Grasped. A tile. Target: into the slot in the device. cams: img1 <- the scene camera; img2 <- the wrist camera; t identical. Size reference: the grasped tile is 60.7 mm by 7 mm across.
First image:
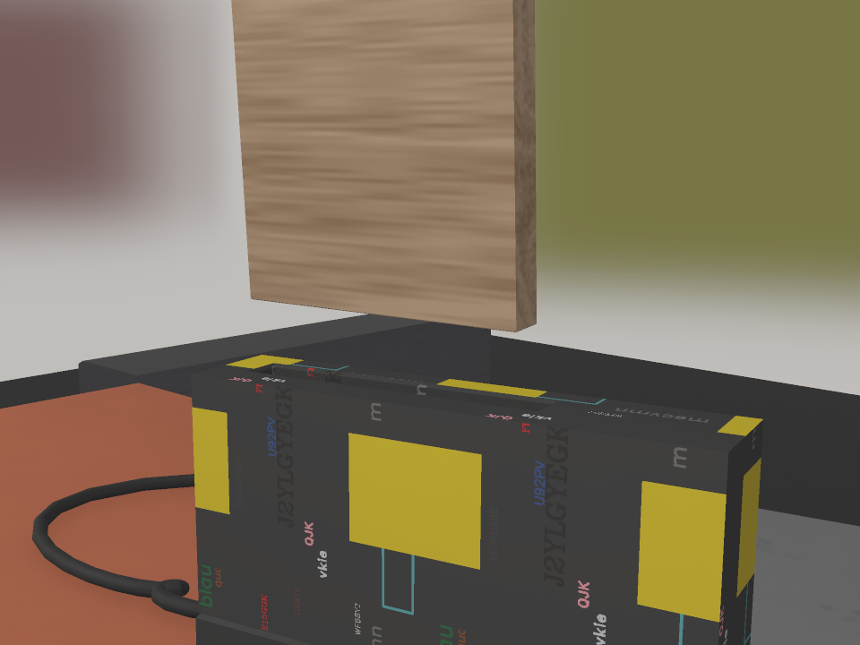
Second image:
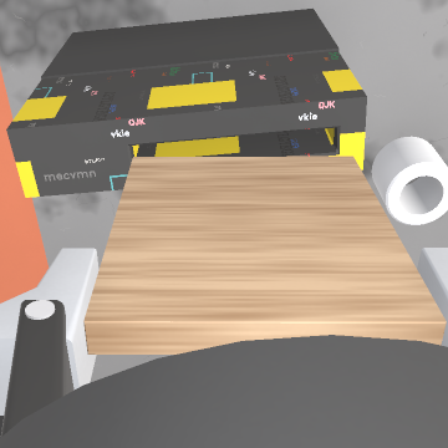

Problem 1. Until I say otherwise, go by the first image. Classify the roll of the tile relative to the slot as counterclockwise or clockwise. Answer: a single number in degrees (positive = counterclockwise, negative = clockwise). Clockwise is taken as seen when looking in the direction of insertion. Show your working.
Across its leading end, its midline runs from (262, 296) to (526, 328)
Matched to the slot, that would run from (254, 298) to (533, 325)
So it's rolled about 5° clockwise
=> -5

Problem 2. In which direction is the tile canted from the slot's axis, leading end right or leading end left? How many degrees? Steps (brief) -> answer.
Leading end at (383, 311)
50 mm back along its center line: (373, 32)
If it were straight, that would be at (383, 33)
The difference has a component of 9.7 px left
At about 5.67 px/mm, that's 9.7 / 5.67 = 1.7 mm
Its tail end leans asin(1.7 / 50) = 2° that way, so its leading end points right
=> 2° right

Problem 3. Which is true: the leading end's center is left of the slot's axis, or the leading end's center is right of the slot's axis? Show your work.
Leading end at (383, 311), slot at (393, 384)
Gap along the axis ≈ 13.8 mm
Pushed straight in, it lands at (384, 383)
Its miss has a component of 9.7 px left
Scale that way ≈ 5.34 px/mm
Offset = 9.7 / 5.34 = 1.8 mm
=> Left

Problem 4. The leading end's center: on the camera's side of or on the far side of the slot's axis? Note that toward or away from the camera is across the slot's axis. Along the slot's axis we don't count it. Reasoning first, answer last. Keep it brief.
The first image: leading end at (383, 311), slot at (393, 384)
The second image: leading end at (242, 168), slot at (233, 149)
Let g be the gap along the axis, d the offset away from the first image's camera, and s the offset to the right in the first image
s ≈ -1.8 mm
In the first image it looks 13.7 mm out along the axis: 0.97 g + 0.23 d = 13.7
In the second image it looks 5.3 mm out along the axis: 0.38 g + 0.79 d + 0.47 s = 5.3
Solving: g = 13.9 mm, d = 1.1 mm
=> Far side

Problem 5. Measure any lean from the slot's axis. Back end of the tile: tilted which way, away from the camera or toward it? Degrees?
Toward the camera, 3°

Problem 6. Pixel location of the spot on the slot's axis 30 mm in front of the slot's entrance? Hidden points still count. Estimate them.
(393, 224)

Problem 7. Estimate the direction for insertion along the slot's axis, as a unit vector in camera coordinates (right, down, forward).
[0.00, 0.99, 0.17]

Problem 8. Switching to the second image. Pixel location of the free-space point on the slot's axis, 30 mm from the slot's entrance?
(237, 195)

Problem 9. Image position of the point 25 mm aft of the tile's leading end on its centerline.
(247, 204)

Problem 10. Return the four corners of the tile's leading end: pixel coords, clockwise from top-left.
(133, 156), (353, 156), (350, 180), (134, 180)

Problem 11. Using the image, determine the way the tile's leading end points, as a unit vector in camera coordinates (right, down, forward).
[0.01, -0.53, 0.85]

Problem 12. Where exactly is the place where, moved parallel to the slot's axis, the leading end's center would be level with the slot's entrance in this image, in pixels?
(240, 149)
